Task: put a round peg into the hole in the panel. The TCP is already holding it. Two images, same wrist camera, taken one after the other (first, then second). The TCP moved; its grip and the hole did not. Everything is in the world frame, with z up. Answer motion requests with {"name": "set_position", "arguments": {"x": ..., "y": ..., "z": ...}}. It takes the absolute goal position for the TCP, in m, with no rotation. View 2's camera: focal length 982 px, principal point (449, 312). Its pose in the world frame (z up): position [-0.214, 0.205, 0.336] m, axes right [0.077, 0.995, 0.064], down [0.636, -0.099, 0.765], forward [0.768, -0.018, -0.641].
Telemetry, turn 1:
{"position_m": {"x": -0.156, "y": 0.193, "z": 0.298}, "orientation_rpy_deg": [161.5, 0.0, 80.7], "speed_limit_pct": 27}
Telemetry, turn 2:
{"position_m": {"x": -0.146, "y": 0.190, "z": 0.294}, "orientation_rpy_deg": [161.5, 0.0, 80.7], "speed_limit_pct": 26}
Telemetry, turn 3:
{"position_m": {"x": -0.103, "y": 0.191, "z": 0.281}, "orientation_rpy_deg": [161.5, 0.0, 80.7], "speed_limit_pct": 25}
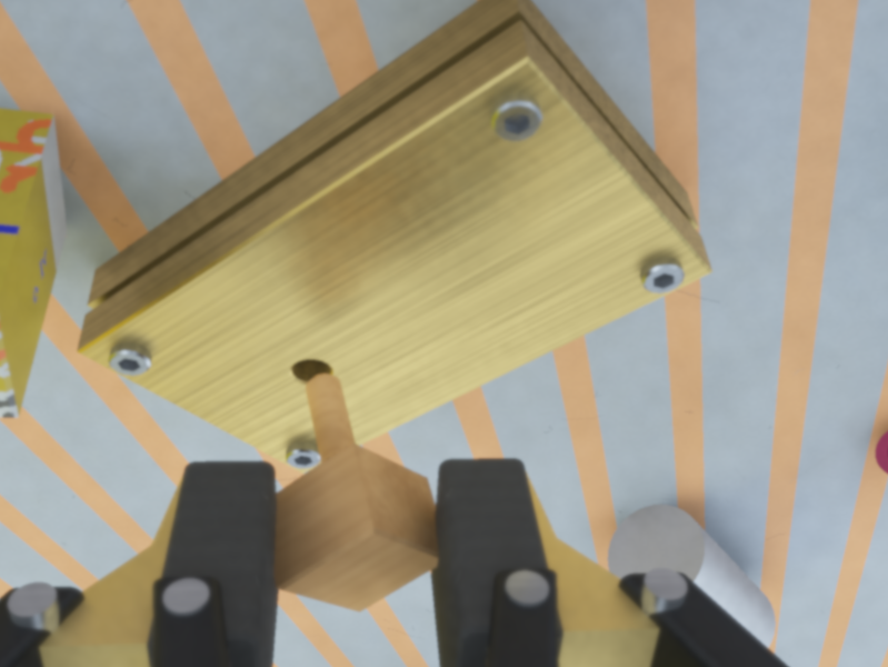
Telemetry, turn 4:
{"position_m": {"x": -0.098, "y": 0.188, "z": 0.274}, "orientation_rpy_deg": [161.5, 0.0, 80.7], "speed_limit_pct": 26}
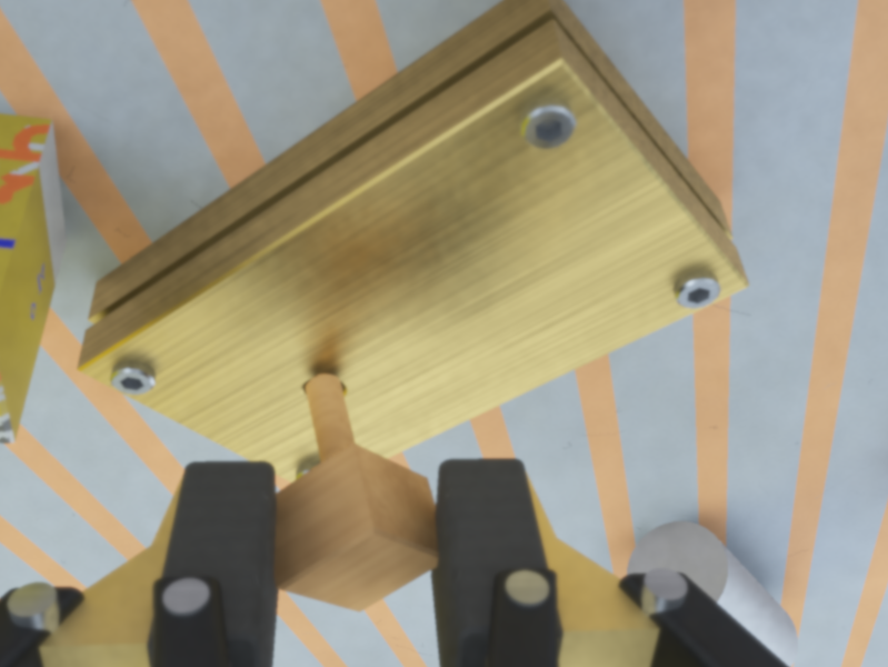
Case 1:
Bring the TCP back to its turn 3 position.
{"name": "set_position", "arguments": {"x": -0.103, "y": 0.191, "z": 0.281}}
